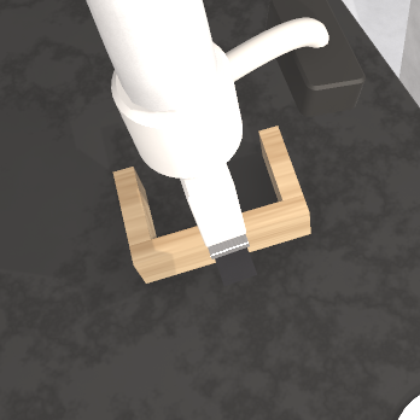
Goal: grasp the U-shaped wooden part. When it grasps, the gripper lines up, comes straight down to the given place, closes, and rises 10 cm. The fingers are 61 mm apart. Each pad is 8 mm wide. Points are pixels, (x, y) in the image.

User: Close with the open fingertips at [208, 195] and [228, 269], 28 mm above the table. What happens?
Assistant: It's held firmly, and lifts cleanly.
